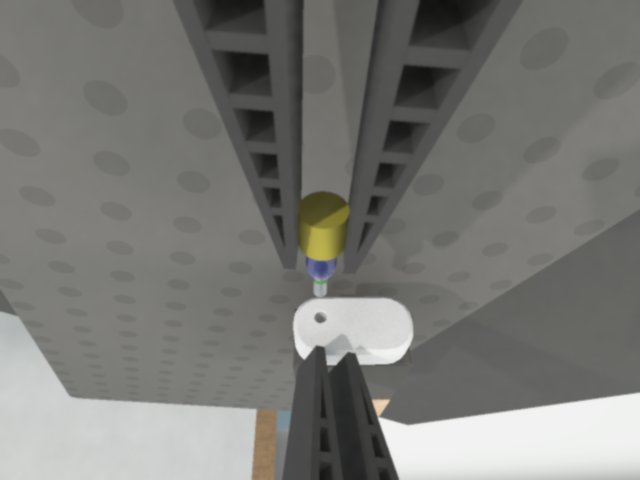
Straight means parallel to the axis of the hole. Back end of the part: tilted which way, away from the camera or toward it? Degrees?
Away from the camera, 4°
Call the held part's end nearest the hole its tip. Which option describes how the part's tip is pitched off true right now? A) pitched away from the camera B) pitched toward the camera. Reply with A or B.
B
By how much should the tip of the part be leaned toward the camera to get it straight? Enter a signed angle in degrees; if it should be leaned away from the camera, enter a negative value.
-4°
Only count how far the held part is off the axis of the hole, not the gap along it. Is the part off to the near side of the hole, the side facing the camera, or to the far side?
near
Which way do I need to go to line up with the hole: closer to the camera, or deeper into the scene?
Deeper into the scene.
